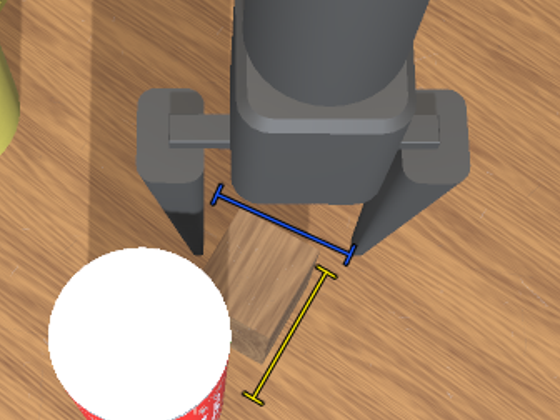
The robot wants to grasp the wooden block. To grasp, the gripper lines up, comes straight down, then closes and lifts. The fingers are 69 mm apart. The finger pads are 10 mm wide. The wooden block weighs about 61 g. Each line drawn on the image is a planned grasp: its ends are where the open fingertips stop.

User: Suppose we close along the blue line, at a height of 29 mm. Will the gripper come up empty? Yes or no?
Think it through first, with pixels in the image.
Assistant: Open fingertips: (217, 194) and (350, 254)
Way in: clear.
Between the pads: nothing. They close 6 mm to the side of it.
Answer: Yes
